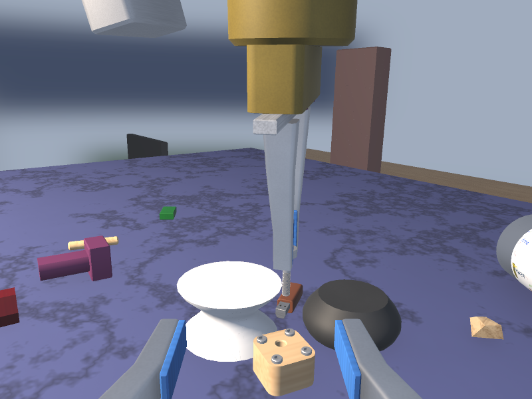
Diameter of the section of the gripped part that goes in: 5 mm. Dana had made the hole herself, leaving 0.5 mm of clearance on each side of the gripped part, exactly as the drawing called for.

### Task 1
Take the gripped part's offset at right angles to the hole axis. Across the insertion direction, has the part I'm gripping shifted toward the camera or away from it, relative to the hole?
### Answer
It has shifted away from the camera.

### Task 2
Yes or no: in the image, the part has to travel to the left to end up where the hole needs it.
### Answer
Yes

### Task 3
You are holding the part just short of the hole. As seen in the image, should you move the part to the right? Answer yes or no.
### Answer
No

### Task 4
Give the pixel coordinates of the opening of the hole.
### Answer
(281, 343)

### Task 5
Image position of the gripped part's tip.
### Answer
(285, 294)

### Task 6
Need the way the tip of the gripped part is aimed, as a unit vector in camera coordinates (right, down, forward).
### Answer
[-0.02, 0.97, 0.25]

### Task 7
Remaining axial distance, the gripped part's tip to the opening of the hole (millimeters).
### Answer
28.8 mm

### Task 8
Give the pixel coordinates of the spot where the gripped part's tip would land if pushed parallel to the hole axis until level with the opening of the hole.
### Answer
(284, 336)
